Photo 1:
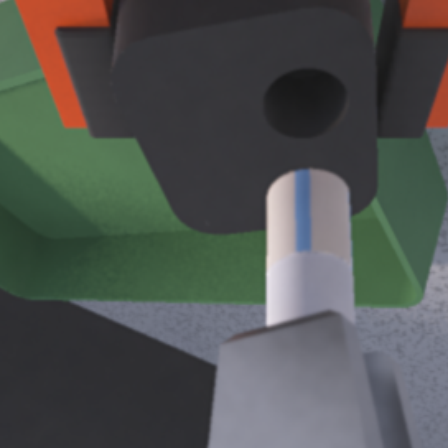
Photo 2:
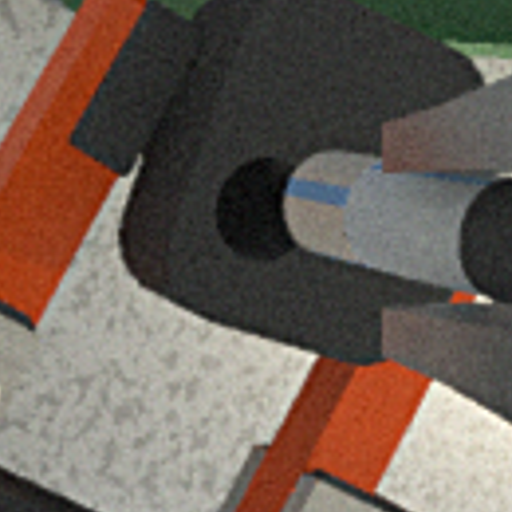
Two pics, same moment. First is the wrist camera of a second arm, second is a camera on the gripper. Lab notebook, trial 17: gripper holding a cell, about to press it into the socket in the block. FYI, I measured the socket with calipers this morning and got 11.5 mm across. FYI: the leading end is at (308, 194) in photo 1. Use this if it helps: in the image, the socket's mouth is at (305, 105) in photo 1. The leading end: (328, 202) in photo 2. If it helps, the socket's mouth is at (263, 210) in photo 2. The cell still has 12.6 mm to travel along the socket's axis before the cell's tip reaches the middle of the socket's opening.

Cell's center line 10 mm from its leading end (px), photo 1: (309, 261)
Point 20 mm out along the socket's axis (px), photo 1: (310, 228)
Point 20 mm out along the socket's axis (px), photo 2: (352, 236)
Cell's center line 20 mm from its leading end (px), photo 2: (439, 225)
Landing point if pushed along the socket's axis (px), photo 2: (274, 188)
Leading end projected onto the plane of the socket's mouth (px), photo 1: (305, 121)
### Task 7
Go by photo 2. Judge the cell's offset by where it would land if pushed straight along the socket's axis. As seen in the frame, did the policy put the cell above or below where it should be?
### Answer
Above
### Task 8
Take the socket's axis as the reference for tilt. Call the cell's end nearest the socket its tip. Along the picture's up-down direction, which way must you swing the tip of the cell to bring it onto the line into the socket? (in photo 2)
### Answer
Upward
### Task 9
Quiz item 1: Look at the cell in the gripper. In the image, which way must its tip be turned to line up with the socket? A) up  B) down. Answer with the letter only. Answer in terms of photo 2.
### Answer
A
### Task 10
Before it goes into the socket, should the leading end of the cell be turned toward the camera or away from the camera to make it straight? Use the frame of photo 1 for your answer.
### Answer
away
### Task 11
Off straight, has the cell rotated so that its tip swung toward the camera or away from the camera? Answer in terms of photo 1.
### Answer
Toward the camera
